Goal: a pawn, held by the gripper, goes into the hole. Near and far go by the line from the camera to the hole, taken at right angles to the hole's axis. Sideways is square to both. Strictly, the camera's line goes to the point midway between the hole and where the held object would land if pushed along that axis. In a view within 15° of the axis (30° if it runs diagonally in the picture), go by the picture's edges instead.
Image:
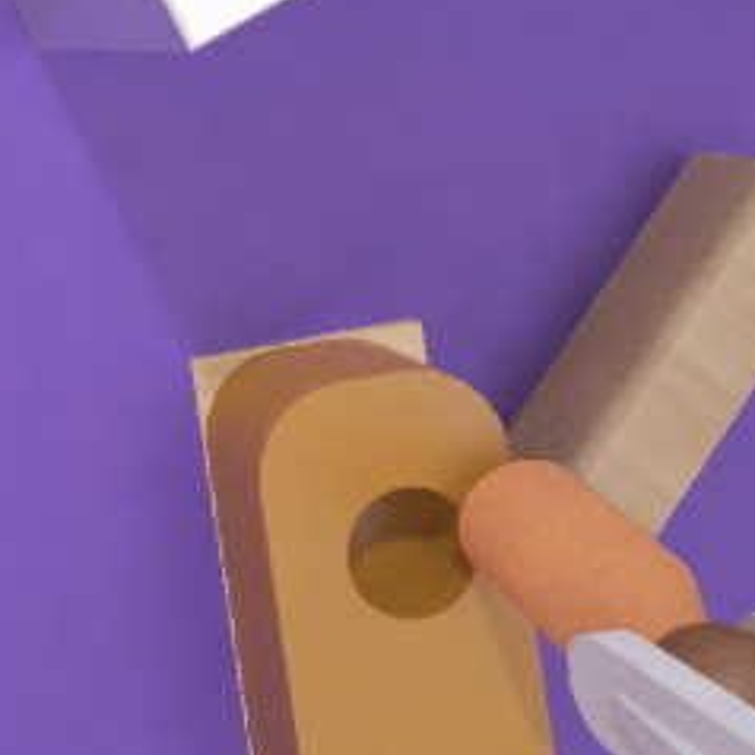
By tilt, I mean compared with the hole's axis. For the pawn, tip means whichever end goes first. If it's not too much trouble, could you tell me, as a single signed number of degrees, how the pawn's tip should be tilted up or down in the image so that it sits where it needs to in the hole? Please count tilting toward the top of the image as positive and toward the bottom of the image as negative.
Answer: -8°

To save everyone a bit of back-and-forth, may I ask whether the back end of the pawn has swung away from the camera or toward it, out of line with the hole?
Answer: Away

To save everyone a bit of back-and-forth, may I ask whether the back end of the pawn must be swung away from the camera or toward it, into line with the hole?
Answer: Toward

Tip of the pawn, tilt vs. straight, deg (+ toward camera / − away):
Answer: 7°

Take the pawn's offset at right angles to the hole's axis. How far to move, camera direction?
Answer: 8.0 mm toward the camera.

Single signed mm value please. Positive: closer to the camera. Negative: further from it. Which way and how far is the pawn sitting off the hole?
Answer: -8.0

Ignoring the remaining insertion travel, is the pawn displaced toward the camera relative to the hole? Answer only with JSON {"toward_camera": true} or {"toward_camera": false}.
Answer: {"toward_camera": false}

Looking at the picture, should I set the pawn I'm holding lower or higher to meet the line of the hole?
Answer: lower

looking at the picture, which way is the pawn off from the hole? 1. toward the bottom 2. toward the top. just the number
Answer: 2

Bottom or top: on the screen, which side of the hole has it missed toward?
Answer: top
